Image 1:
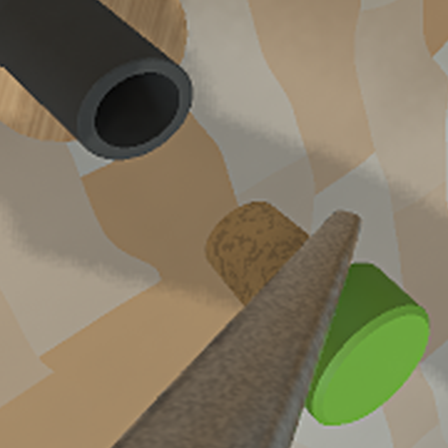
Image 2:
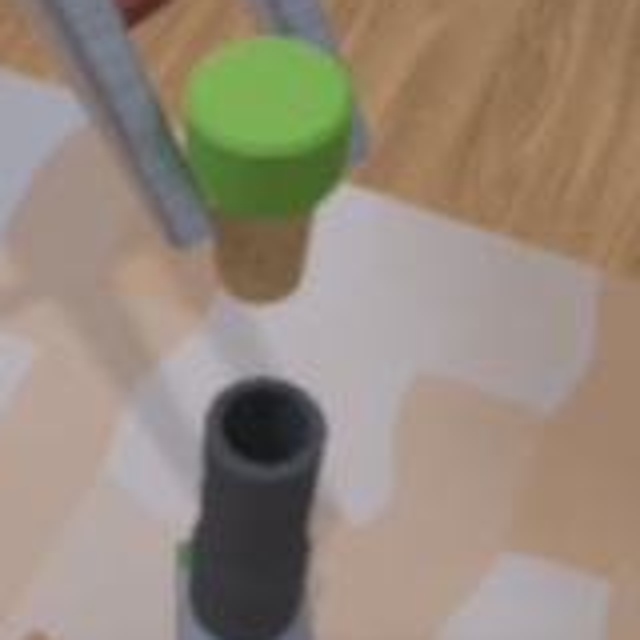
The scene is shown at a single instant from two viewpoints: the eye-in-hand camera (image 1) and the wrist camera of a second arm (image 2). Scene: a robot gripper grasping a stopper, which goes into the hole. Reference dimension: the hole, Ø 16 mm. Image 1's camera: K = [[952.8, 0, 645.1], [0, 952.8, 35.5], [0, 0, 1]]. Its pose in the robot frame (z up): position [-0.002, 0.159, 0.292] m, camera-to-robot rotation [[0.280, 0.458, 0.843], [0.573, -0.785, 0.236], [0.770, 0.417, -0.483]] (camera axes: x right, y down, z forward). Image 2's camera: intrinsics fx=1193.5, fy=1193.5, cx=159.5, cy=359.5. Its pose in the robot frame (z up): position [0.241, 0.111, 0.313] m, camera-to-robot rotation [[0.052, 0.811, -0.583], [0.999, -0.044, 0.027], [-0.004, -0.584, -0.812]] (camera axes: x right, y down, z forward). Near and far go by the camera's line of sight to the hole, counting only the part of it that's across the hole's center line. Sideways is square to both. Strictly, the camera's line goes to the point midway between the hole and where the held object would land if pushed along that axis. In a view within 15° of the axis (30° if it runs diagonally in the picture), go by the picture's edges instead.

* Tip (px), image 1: (242, 234)
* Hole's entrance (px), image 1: (138, 110)
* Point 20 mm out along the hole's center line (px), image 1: (195, 161)
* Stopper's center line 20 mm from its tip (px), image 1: (313, 305)
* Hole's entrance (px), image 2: (265, 426)
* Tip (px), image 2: (259, 270)
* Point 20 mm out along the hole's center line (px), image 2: (274, 359)
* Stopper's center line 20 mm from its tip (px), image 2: (264, 178)
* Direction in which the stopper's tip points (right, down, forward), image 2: [0.04, 0.56, 0.83]
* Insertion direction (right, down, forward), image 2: [0.00, 0.58, 0.81]
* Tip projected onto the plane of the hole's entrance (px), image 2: (244, 419)
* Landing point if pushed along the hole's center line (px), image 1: (119, 122)

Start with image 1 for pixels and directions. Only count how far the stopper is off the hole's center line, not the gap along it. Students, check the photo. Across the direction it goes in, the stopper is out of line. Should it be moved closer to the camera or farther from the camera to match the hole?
Farther

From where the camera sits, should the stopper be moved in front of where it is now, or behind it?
behind

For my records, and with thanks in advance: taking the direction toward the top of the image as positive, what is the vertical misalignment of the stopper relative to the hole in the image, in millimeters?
-3.8 mm

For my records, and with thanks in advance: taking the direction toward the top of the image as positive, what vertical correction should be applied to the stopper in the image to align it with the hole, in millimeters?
+3.8 mm

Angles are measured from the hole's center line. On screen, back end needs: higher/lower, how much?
Higher, 1.7°

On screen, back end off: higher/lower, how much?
Lower, 1.7°

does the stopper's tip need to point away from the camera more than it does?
yes

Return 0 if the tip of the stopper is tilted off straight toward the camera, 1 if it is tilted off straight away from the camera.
0

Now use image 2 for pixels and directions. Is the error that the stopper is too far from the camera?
Yes
